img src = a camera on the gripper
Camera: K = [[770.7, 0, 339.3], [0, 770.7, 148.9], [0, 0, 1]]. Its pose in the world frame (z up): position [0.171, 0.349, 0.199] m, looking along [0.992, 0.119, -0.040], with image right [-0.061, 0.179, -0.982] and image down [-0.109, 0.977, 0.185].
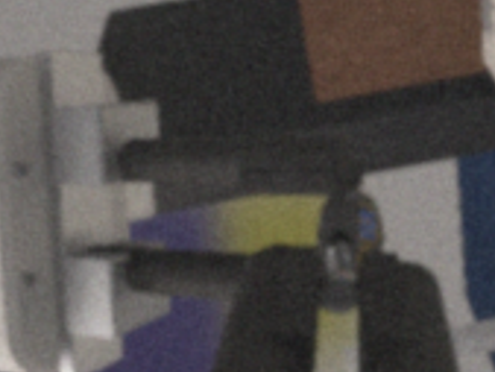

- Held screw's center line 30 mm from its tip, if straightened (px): [339, 293]
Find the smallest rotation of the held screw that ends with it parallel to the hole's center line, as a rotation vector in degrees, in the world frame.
[0, 0, 0]
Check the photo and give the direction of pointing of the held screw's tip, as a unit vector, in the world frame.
[1.00, 0.00, -0.07]
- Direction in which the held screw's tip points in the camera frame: [0.01, -0.12, 0.99]
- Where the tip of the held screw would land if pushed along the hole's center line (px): [341, 229]
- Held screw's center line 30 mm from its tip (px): [339, 293]
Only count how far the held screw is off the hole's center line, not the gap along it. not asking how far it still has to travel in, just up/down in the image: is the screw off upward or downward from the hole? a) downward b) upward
b
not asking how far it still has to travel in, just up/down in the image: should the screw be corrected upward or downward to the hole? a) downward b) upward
a
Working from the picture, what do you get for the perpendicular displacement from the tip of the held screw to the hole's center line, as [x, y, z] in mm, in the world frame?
[0.1, 3.0, 0.7]
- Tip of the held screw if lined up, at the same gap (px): [340, 265]
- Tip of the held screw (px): [340, 252]
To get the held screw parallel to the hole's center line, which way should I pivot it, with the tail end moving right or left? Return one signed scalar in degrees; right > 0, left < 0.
0
